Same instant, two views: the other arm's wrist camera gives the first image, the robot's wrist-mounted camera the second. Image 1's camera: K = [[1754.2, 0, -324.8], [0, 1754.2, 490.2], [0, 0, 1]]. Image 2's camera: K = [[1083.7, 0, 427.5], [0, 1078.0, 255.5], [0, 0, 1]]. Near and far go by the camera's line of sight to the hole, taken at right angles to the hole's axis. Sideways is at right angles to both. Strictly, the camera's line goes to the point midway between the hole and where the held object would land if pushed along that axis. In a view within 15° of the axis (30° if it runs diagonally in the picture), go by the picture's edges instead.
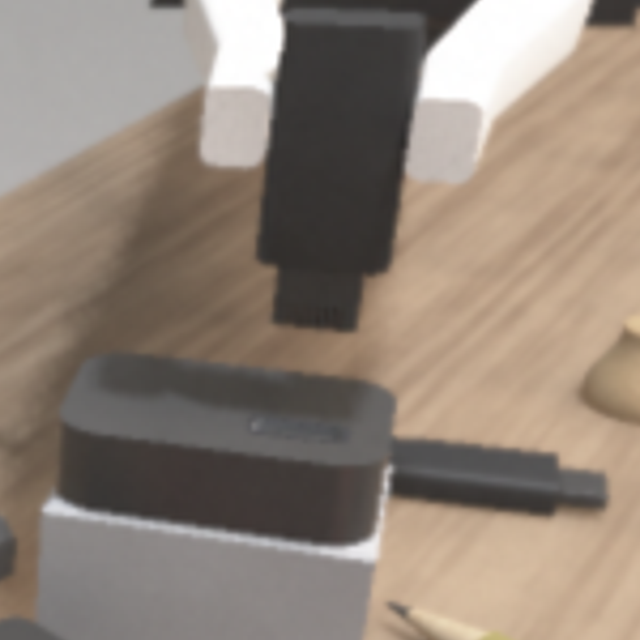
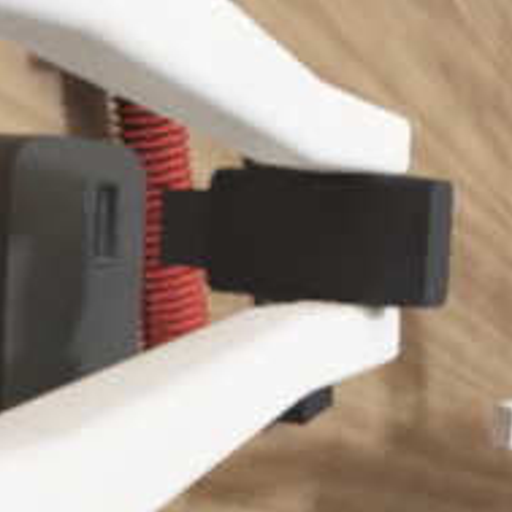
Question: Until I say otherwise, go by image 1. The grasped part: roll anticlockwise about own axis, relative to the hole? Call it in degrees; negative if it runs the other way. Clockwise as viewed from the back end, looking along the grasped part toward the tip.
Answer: 0.0

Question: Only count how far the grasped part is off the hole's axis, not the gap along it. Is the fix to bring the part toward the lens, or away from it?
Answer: Toward the lens, 5 mm.
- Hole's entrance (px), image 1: [298, 429]
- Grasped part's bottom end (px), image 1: [314, 324]
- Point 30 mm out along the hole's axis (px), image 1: [321, 249]
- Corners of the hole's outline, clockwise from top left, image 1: [256, 417], [344, 428], [341, 442], [252, 430]
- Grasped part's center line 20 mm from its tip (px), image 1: [330, 201]
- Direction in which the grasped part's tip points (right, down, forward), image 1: [0.05, 0.88, 0.48]
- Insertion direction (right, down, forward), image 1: [0.05, 0.88, 0.48]
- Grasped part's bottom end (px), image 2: [166, 226]
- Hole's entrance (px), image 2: [106, 222]
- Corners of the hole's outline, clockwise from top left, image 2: [98, 182], [117, 184], [113, 261], [94, 261]
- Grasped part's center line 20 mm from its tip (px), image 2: [275, 233]
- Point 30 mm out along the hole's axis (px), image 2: [258, 232]
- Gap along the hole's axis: 16 mm
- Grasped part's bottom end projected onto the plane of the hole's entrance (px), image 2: [87, 221]
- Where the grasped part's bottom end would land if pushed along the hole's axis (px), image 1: [302, 417]
